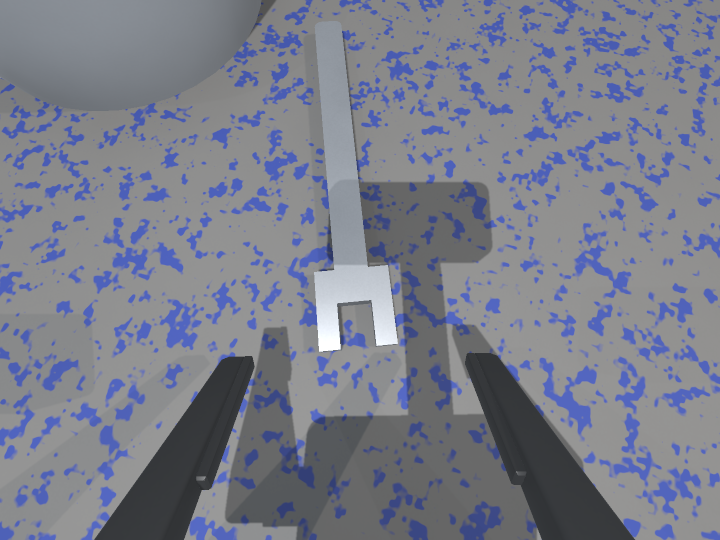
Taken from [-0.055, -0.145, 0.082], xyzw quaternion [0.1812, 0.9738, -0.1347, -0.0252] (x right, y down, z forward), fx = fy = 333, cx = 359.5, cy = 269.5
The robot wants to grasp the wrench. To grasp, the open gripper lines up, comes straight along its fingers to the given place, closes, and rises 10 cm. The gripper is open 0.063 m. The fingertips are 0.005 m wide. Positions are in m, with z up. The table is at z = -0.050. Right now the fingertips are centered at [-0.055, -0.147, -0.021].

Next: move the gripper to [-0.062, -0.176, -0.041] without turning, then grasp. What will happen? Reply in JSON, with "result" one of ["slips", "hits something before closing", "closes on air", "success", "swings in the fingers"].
{"result": "slips"}

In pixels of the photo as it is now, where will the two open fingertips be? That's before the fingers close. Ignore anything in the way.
[266, 280] and [431, 278]

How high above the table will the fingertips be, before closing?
0.009 m

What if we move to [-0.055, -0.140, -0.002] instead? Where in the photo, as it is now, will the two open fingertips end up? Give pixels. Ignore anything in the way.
[237, 387] and [501, 383]

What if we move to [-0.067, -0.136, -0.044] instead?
[314, 376] and [489, 373]

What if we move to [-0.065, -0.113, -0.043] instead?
[329, 447] and [515, 444]
